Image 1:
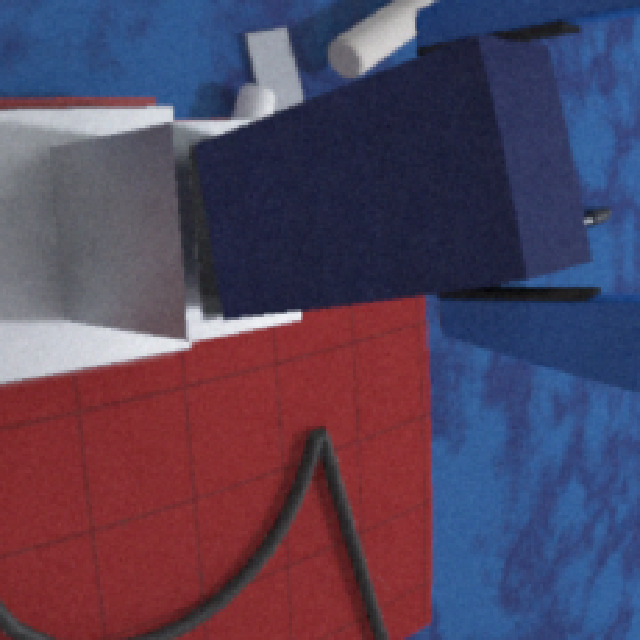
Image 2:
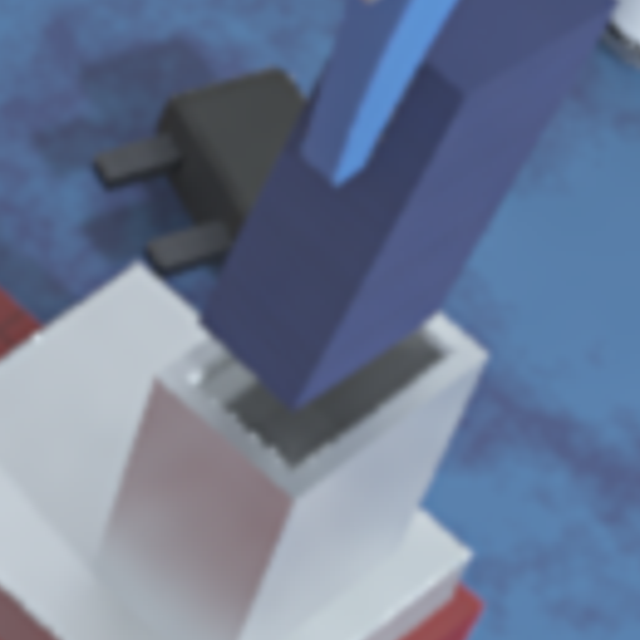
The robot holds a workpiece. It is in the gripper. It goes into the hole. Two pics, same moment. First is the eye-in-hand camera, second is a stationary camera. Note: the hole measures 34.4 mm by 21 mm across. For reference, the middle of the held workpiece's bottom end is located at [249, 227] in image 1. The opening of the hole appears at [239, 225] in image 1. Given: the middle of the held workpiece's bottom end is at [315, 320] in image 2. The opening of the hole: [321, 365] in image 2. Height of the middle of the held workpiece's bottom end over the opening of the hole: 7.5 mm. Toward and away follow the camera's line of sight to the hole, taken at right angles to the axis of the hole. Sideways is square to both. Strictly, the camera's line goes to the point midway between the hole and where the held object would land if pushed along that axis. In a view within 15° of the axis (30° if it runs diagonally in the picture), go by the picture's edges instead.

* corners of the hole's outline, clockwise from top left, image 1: [191, 143], [271, 140], [284, 301], [205, 316]
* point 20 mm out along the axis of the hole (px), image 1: [306, 223]
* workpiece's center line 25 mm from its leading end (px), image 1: [341, 204]
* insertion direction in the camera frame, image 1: [-0.53, 0.05, 0.85]
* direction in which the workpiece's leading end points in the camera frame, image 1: [-0.55, 0.19, 0.82]
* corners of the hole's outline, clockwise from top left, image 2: [195, 379], [348, 267], [447, 351], [294, 466]
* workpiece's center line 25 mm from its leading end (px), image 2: [377, 206]
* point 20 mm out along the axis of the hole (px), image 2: [354, 282]
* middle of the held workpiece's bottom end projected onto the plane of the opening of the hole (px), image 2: [304, 350]
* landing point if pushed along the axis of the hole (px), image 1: [225, 227]

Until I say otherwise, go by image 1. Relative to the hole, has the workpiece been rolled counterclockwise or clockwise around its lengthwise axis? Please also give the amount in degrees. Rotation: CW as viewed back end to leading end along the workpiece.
0 degrees

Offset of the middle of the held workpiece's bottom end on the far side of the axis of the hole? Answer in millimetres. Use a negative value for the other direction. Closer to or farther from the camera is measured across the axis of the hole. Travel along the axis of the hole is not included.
-3.6

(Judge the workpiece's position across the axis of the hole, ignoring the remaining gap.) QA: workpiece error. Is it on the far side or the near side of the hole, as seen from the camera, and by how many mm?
Near side, 3.6 mm

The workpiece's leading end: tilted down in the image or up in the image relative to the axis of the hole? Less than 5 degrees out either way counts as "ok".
down

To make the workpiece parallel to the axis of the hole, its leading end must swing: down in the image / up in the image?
up

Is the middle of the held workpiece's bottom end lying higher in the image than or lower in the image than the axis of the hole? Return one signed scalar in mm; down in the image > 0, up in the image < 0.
0.4

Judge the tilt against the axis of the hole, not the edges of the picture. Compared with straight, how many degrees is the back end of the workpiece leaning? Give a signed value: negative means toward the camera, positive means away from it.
+2°

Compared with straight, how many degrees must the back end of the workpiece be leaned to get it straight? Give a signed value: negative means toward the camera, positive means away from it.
-2°

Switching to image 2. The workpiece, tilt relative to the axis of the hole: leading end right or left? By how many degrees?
6 degrees left

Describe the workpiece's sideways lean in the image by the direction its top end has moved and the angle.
Right, 6°

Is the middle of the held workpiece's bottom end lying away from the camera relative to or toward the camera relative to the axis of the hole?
away

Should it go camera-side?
Yes.
